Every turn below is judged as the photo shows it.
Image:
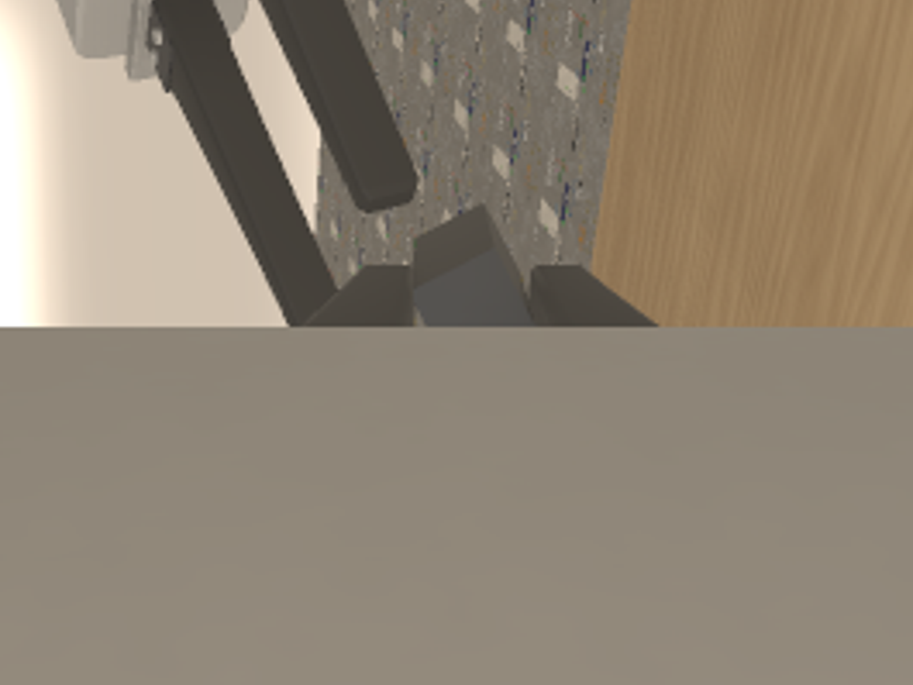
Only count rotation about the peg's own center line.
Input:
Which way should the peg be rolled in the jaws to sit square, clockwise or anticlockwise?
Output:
clockwise

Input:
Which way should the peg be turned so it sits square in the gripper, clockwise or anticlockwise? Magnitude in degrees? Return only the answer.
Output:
clockwise, 27.6°
